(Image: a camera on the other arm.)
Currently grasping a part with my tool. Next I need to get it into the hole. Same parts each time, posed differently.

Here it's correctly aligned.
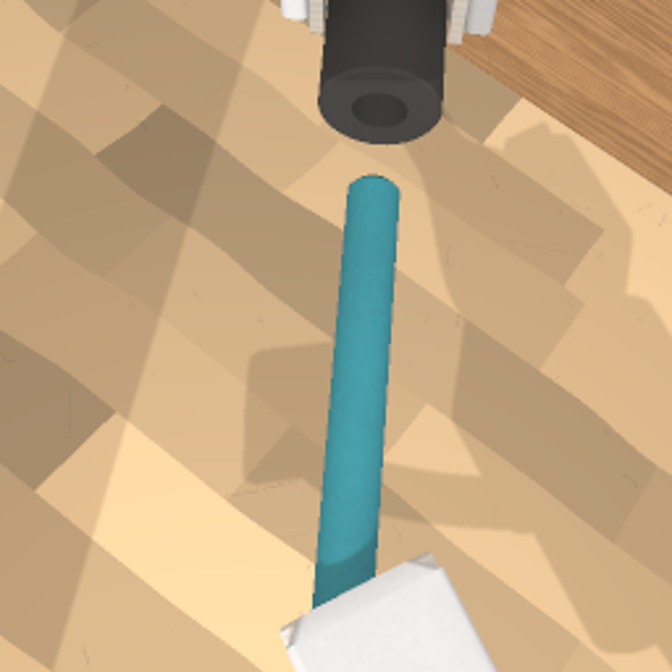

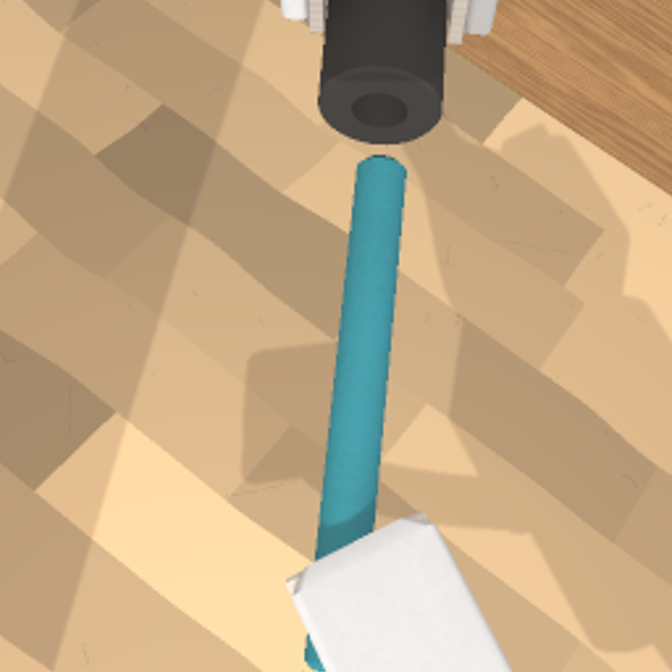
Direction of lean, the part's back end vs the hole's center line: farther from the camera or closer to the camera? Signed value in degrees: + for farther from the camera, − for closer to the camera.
4
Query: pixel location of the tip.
[382, 164]
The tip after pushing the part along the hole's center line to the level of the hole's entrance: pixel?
[384, 126]
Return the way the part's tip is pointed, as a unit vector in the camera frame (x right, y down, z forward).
[0.09, -0.97, 0.23]

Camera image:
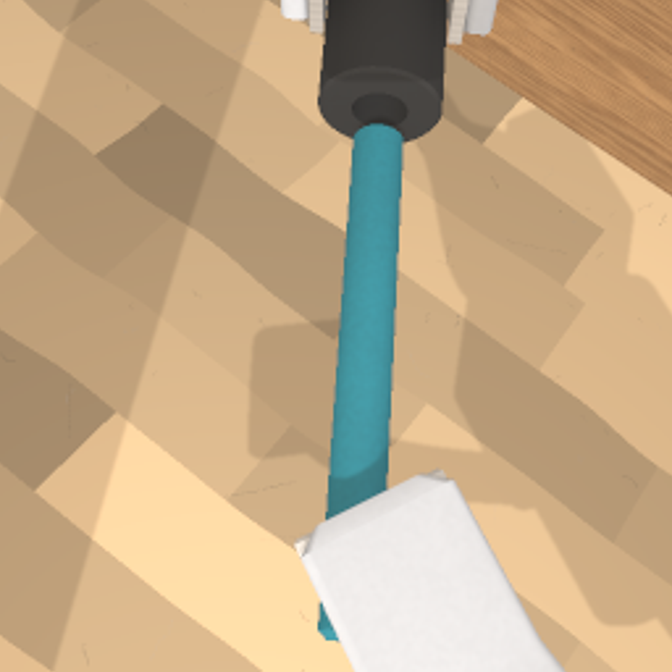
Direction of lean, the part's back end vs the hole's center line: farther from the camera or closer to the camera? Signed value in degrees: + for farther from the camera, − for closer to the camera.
-3
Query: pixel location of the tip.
[378, 135]
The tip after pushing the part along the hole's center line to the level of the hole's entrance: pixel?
[379, 120]
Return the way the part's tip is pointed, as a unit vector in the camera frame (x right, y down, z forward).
[0.05, -0.94, 0.34]
